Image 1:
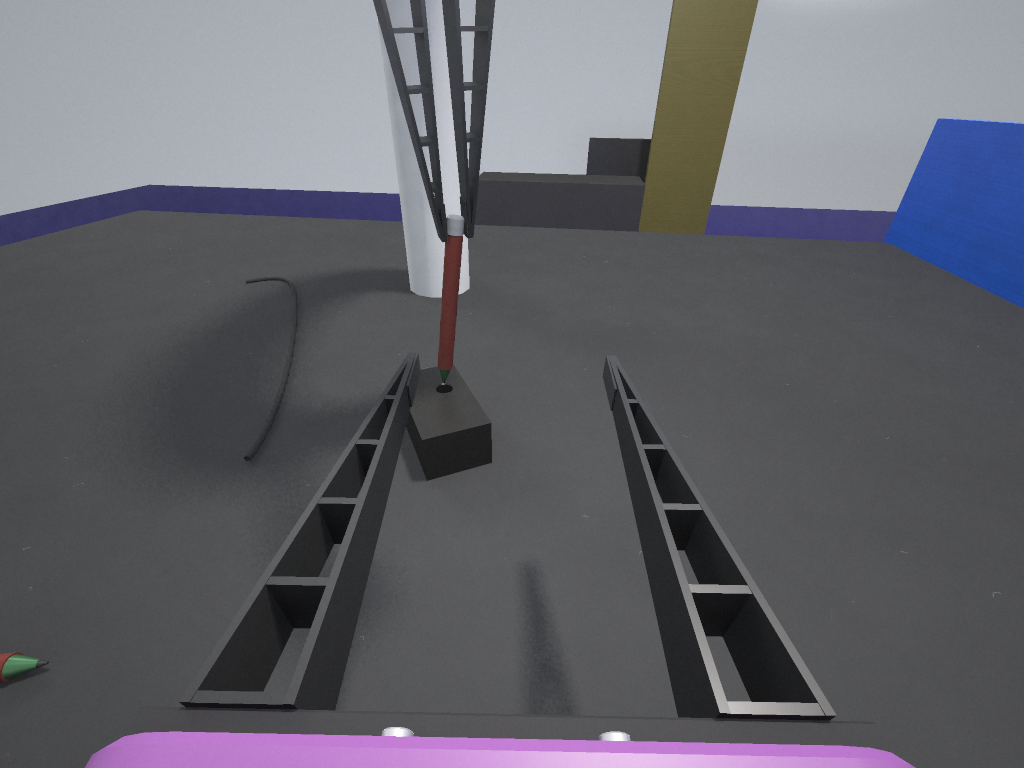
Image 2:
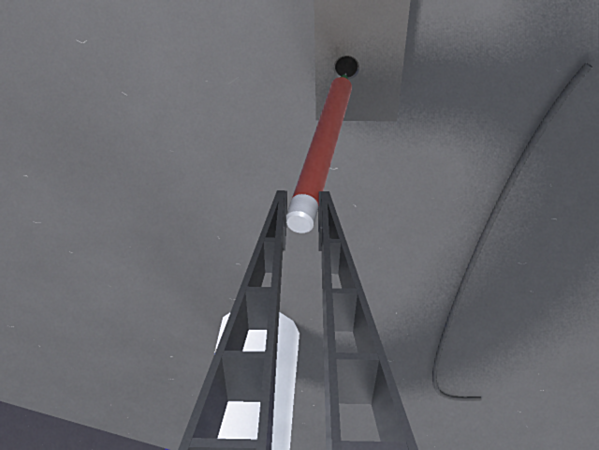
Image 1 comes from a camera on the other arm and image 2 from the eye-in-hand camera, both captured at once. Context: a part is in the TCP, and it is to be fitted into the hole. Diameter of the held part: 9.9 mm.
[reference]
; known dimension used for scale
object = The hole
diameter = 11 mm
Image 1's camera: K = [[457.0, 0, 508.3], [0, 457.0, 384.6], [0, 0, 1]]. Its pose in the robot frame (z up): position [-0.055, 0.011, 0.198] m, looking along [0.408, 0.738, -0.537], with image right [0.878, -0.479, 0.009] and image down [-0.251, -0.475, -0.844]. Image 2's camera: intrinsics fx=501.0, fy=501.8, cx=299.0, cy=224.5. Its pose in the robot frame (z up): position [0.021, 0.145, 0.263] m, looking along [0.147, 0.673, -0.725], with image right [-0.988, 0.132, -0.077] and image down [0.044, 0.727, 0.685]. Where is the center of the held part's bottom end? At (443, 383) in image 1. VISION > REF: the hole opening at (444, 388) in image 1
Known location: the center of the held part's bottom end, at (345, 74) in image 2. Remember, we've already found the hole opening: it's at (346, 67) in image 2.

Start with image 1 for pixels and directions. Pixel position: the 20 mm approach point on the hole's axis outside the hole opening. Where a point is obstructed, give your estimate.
(442, 362)

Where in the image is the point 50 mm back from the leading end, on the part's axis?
(448, 313)

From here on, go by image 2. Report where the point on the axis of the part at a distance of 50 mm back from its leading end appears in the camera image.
(327, 130)

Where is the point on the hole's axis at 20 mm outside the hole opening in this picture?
(346, 87)

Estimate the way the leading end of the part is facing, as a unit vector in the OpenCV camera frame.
[0.21, -0.68, 0.70]

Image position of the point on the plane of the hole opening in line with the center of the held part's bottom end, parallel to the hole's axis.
(345, 72)

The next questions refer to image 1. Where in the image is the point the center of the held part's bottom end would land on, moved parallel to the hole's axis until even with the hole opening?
(444, 386)

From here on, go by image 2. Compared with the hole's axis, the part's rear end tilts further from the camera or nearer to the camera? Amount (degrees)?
0°

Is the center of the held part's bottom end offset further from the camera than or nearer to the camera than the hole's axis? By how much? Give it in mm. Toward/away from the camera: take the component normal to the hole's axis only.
Further, 2 mm

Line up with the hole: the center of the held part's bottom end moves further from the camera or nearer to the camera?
Nearer

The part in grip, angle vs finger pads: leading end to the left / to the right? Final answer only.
Right

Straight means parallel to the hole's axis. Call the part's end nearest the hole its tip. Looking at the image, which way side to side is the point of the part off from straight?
Right

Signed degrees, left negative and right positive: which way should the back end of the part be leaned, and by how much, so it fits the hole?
+8°

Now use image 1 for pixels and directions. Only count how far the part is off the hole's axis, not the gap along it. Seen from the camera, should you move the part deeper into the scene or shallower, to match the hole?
Shallower

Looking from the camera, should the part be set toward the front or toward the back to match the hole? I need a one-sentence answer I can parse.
It should be set toward the front.
